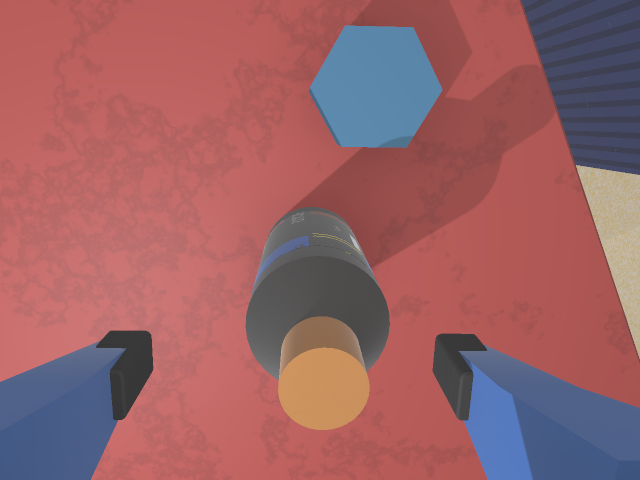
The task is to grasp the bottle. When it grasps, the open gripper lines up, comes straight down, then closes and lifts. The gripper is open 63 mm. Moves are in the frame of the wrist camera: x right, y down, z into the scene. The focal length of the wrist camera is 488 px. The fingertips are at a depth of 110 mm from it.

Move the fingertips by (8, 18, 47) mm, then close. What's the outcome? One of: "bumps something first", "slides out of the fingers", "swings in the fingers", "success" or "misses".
success

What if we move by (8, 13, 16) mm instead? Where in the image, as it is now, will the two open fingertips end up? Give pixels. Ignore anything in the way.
(207, 389) and (451, 390)

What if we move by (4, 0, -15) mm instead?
(146, 369) and (470, 371)

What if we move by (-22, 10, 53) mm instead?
(141, 346) and (331, 348)

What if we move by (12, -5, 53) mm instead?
(243, 299) and (431, 302)

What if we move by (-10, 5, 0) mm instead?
(109, 375) and (390, 377)

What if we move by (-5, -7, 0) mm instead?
(132, 320) and (413, 323)

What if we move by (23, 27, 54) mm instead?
(277, 395) and (464, 396)
